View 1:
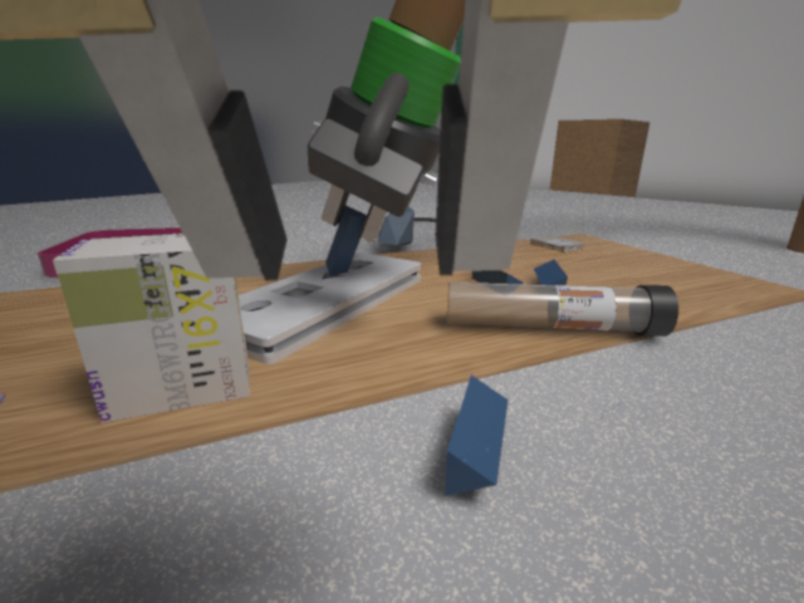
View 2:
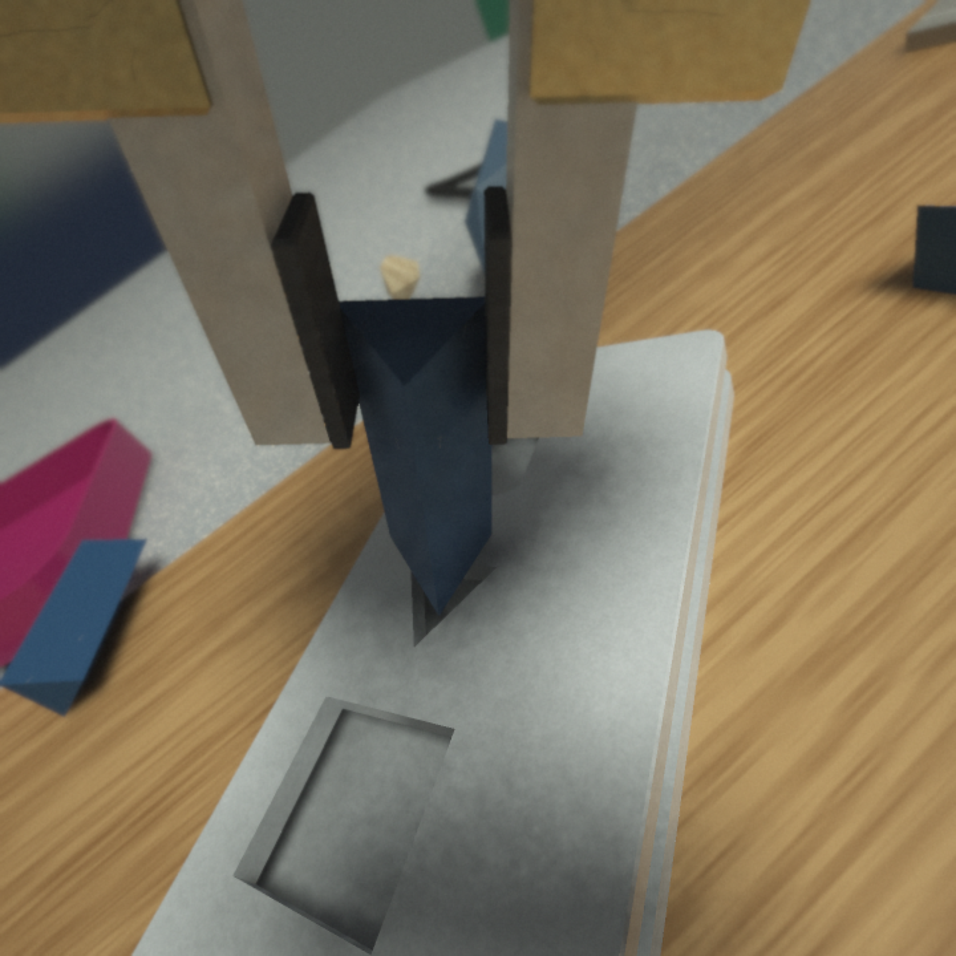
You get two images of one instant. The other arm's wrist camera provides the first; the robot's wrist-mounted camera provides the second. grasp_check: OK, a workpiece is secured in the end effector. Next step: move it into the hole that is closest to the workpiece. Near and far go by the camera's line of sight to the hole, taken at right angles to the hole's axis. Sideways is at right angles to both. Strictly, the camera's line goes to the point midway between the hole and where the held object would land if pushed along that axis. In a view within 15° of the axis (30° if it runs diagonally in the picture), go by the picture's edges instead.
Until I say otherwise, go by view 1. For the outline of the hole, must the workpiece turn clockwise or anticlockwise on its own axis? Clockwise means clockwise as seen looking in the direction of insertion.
Clockwise
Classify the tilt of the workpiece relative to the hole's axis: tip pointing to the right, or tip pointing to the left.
Left
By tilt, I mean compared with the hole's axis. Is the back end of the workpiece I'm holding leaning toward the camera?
Yes.
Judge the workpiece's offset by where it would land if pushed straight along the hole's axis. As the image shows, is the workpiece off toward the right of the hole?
Yes
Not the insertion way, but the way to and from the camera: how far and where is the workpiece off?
3.3 mm too far from the camera
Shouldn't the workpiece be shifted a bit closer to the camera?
Yes
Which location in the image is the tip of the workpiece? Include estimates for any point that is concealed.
(334, 270)
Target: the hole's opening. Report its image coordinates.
(330, 275)
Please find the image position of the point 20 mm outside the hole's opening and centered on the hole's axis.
(329, 251)
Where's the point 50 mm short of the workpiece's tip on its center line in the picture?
(354, 214)
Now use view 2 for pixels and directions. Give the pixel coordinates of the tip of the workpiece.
(440, 560)
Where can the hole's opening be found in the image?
(439, 590)
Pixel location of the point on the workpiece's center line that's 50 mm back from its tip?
(412, 338)
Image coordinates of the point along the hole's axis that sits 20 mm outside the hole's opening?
(384, 523)
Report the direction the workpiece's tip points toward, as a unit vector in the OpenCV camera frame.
[0.02, 0.65, 0.76]
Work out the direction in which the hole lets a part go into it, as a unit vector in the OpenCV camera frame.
[0.42, 0.67, 0.61]
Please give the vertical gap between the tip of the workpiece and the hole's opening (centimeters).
0.34 cm
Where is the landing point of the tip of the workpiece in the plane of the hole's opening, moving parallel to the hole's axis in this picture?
(448, 570)
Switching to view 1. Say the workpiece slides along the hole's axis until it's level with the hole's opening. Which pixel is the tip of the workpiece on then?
(334, 274)
